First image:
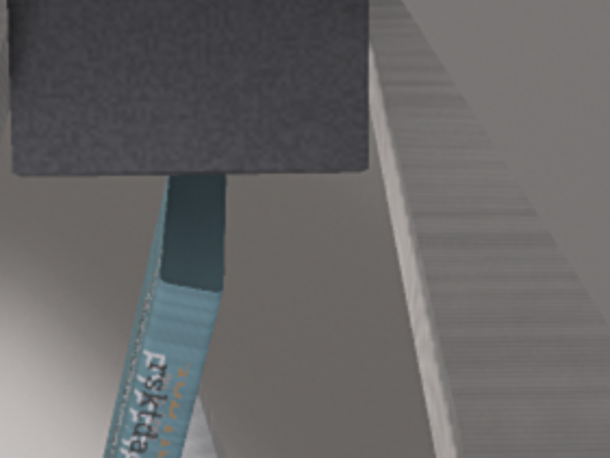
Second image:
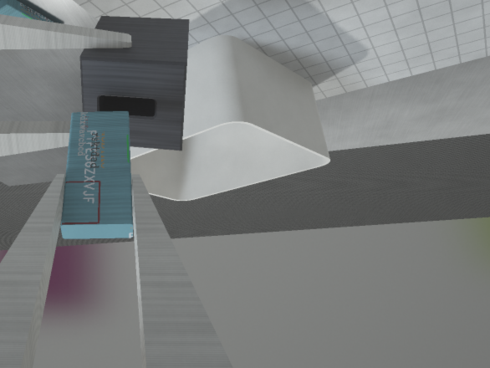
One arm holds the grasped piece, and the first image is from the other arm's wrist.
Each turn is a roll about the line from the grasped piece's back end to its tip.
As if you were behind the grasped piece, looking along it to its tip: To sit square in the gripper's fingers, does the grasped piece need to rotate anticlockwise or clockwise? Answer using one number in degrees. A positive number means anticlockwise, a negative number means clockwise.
-2
